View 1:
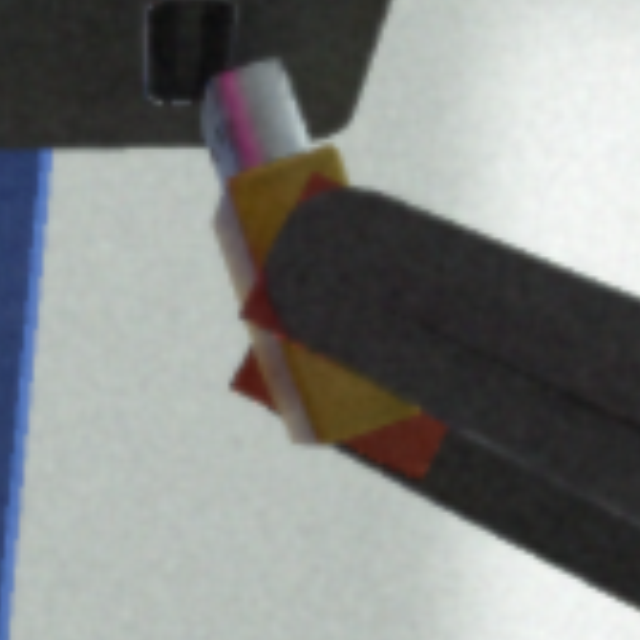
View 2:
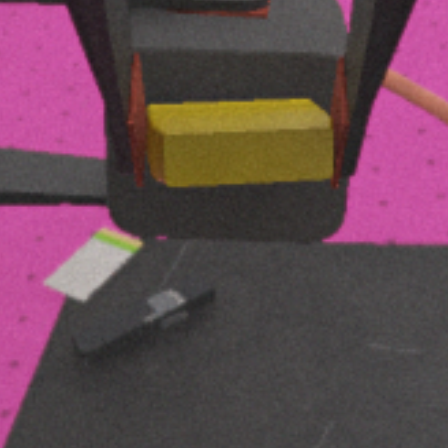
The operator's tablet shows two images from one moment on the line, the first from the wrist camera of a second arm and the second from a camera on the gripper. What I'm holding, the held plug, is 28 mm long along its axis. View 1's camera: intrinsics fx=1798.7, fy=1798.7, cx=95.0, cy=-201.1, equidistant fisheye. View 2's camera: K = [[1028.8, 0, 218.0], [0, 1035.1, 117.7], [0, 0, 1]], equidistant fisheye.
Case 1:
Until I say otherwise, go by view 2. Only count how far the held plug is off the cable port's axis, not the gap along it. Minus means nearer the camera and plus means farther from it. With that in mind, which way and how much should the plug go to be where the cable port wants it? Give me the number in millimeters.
+3.8 mm

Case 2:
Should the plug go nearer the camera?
No

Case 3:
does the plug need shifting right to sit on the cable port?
no

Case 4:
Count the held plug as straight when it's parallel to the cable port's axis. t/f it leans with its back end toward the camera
true

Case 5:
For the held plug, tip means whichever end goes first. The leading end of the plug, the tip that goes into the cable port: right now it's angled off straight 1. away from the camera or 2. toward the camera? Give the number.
1

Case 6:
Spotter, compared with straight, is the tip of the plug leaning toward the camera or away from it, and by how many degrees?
Away from the camera, 17°

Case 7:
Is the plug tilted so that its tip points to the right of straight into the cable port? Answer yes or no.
no

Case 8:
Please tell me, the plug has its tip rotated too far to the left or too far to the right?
Too far to the left.

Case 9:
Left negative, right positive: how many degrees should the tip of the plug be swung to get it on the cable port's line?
8°
